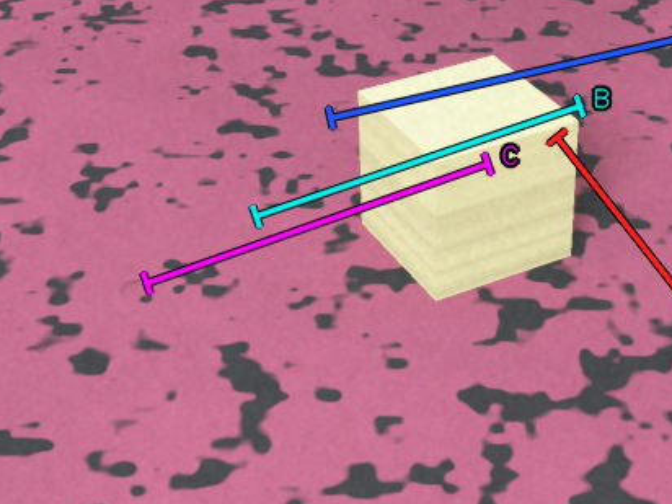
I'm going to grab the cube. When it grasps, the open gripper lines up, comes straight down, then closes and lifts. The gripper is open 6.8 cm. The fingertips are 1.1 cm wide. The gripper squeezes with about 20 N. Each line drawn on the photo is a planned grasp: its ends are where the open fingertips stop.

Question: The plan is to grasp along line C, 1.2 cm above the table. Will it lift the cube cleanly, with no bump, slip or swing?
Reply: No.
